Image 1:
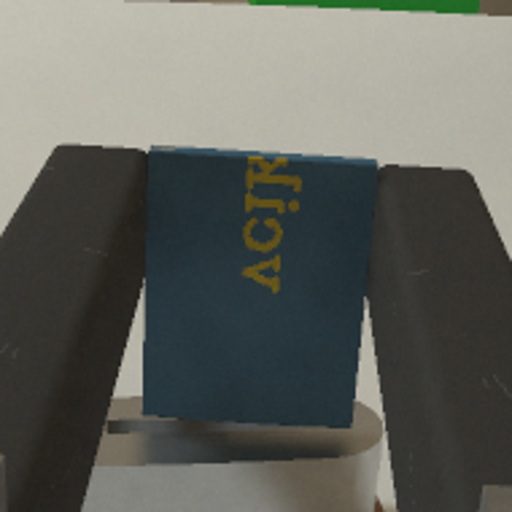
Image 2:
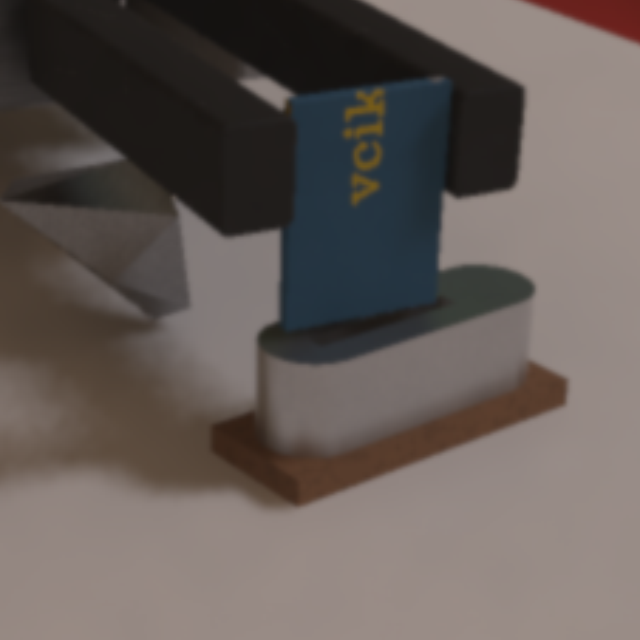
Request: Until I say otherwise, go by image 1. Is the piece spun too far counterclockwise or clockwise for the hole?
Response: Clockwise
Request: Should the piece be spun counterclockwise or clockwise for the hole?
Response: Counterclockwise
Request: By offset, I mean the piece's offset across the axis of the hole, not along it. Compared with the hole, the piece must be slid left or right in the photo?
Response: Left
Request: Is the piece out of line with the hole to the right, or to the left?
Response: right
